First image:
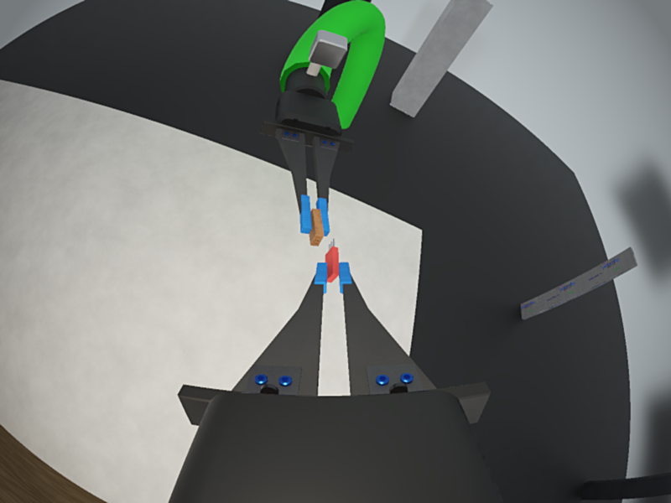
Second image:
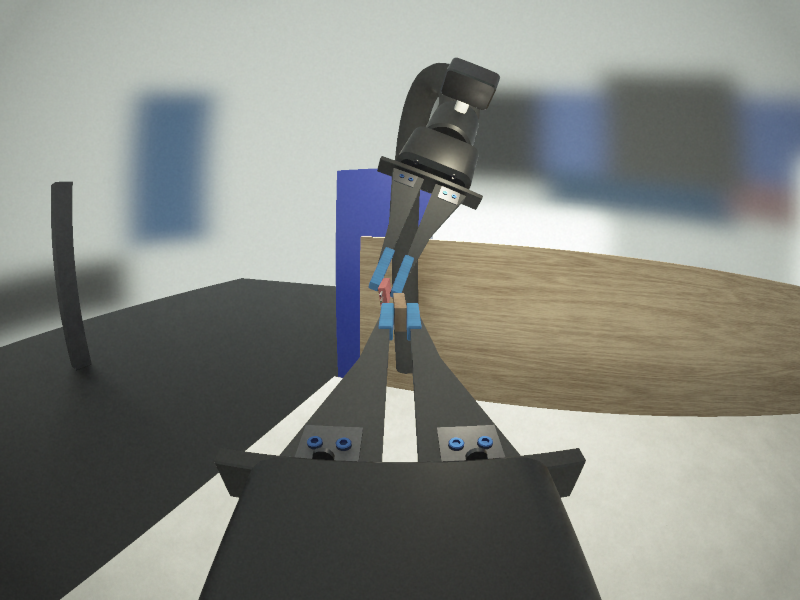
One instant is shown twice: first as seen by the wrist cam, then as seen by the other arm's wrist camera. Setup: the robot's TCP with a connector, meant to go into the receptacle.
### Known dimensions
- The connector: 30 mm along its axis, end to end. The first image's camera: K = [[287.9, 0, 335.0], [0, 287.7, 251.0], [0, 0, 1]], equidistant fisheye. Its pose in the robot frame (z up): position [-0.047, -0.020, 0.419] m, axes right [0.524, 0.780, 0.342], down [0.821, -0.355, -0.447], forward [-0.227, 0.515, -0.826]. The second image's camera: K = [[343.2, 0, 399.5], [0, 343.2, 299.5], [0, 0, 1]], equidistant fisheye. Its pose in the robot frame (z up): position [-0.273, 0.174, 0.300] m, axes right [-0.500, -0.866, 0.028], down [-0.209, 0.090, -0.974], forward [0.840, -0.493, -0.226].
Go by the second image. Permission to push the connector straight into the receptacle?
No. Tilt the connector's tail end 8° to the left, pivoting on its tip. Roll it 6° anticlockwise, as seen from its tail end. Shift the connector 10.2 mm to the right and 1.6 mm further from the camera. Then guide it straight in.
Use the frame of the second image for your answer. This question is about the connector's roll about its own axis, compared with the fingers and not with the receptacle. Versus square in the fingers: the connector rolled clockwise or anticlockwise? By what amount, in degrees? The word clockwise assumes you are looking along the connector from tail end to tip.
Clockwise, 27°
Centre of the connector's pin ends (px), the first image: [331, 241]
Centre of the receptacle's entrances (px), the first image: [317, 241]
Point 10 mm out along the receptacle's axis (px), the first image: [318, 253]
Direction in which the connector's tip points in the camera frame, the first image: [-0.02, -0.82, 0.57]
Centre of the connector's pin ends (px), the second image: [381, 301]
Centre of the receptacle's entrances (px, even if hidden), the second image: [398, 303]
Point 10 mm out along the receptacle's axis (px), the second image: [398, 297]
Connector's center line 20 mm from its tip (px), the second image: [385, 290]
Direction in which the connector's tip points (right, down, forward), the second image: [-0.09, 0.33, -0.94]
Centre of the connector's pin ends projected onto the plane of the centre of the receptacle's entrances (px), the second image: [381, 301]
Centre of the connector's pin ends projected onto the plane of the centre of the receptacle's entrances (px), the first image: [331, 241]
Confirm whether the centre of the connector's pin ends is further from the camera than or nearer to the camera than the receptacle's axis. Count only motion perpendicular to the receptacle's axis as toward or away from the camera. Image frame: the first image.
Further
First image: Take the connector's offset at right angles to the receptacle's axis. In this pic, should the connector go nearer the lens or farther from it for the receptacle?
Nearer
